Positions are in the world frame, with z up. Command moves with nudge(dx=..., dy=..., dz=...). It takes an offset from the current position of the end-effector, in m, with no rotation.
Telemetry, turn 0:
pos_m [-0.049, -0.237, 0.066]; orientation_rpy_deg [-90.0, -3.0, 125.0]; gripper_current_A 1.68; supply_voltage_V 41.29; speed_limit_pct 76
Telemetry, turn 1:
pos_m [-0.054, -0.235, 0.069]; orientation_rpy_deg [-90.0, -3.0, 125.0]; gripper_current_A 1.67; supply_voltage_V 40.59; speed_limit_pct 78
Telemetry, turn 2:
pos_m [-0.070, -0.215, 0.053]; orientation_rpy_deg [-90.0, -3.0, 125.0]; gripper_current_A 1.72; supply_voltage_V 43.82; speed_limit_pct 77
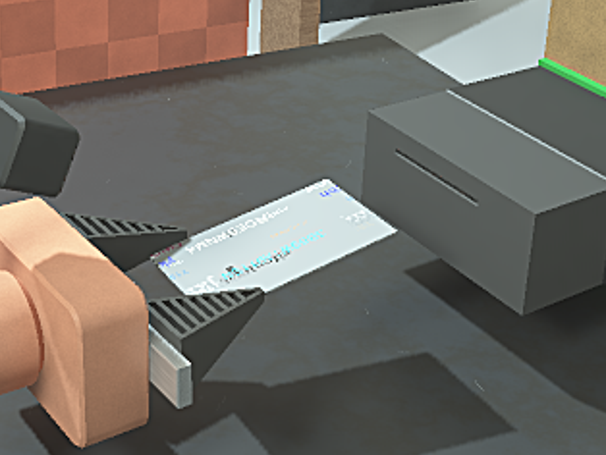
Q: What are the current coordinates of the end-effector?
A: [-0.070, -0.215, 0.053]

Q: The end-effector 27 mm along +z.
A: nudge(dx=0.000, dy=0.000, dz=0.027)

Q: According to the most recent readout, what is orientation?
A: [-90.0, -3.0, 125.0]

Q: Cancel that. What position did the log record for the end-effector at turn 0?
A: [-0.049, -0.237, 0.066]
